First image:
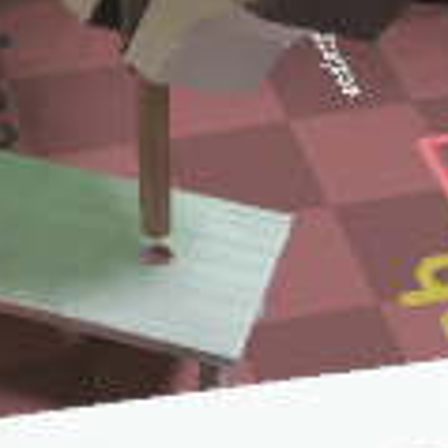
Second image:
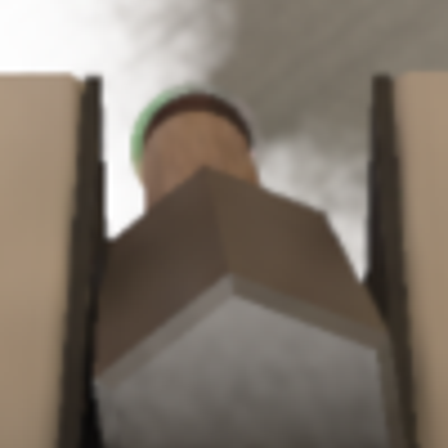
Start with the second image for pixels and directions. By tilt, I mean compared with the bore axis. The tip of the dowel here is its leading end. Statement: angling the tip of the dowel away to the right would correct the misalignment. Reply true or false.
true
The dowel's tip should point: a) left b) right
b
